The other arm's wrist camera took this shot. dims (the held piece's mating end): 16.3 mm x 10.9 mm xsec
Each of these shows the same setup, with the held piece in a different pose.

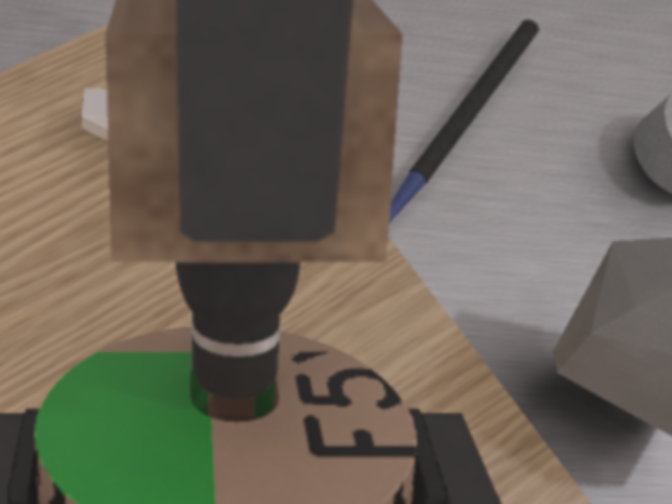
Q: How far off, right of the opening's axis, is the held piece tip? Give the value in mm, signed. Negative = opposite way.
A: 0.0
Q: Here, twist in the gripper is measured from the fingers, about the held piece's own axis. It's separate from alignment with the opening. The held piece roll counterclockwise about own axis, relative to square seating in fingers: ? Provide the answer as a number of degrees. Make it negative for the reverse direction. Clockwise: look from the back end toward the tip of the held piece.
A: 0
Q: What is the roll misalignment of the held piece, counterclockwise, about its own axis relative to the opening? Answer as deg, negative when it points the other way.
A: 0
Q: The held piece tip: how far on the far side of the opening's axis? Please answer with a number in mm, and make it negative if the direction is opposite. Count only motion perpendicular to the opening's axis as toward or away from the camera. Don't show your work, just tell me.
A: 0.0

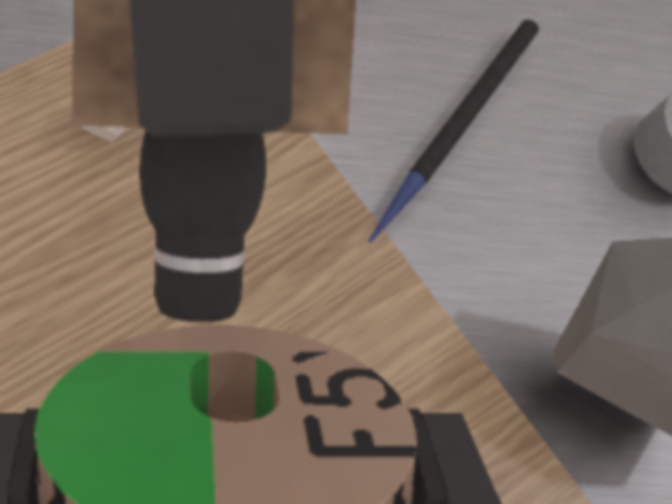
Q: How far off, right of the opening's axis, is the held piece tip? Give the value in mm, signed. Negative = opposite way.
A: -4.9
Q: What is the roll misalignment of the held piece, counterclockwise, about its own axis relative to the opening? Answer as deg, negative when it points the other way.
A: 0
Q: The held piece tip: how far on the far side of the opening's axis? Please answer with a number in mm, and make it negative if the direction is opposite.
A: -0.5

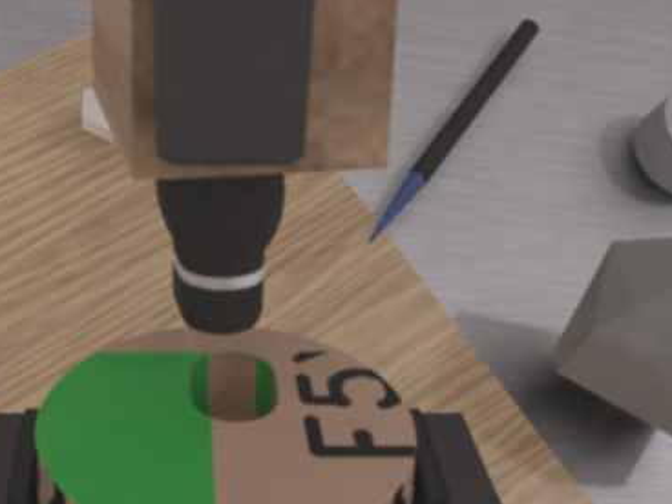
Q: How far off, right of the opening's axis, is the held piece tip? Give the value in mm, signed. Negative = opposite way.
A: -2.4
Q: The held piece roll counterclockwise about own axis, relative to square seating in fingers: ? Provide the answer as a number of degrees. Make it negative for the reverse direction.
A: +11
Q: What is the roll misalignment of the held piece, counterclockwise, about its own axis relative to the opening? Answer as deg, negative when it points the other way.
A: +10
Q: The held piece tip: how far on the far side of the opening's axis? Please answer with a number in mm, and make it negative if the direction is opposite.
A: +5.5

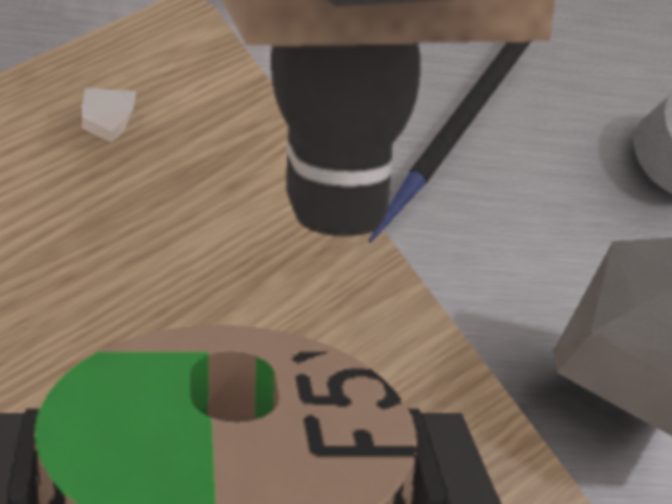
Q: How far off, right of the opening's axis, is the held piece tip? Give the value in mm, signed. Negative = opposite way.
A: +11.7
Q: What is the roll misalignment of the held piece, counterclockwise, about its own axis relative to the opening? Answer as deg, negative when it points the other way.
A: +4
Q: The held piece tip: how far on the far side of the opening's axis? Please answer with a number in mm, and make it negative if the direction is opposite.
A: -2.4

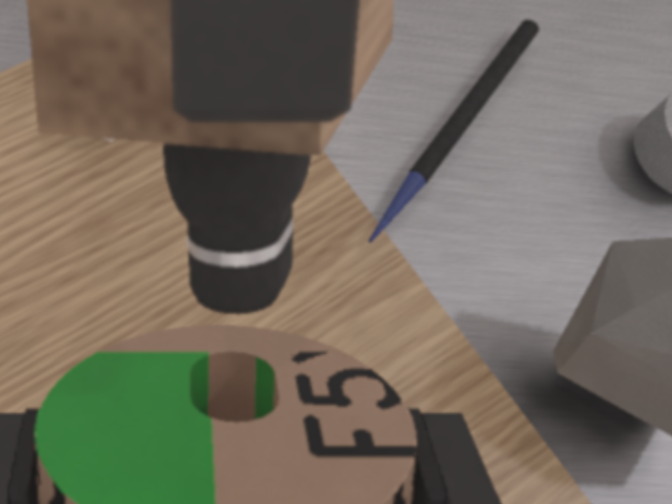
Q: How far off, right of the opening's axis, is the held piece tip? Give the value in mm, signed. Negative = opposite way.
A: +0.8
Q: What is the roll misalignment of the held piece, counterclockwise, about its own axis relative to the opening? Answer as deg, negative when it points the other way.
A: -19
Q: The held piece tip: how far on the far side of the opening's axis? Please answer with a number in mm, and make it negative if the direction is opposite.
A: -4.9
